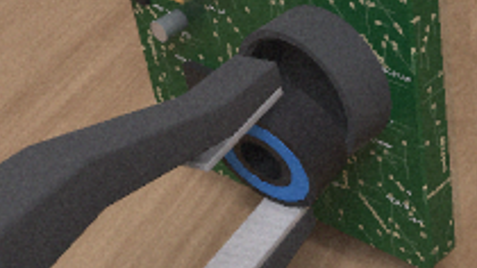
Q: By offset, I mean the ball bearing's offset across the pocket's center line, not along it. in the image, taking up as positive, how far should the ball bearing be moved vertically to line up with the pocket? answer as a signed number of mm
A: +5 mm
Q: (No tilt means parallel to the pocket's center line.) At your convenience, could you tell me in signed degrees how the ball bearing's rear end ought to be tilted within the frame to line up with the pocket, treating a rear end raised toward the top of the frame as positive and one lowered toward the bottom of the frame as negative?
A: +11°
